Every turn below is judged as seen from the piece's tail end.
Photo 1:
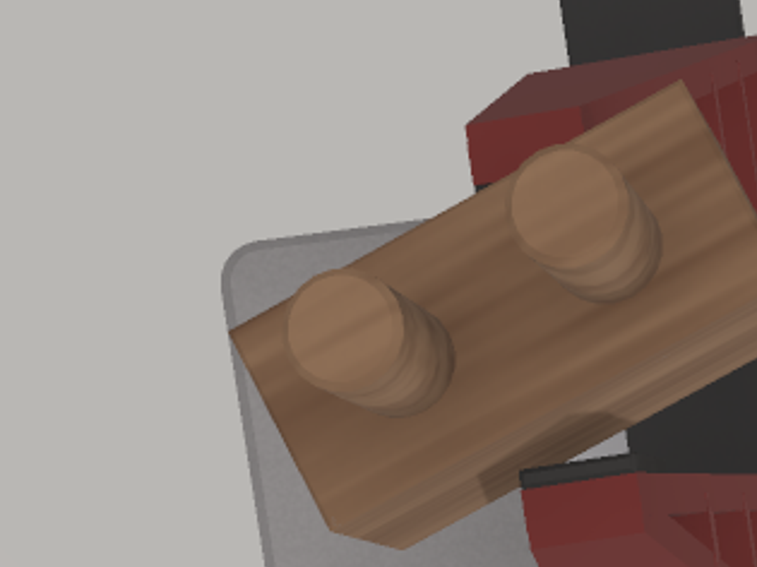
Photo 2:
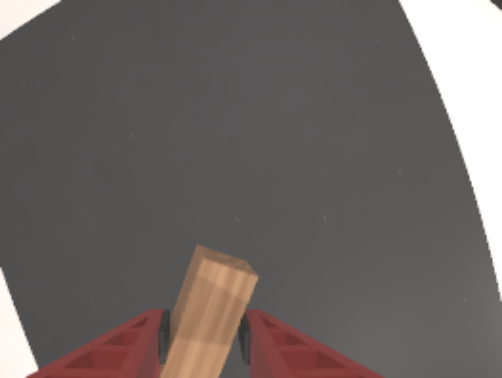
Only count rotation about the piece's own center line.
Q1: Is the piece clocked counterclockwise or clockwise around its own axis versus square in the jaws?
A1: clockwise
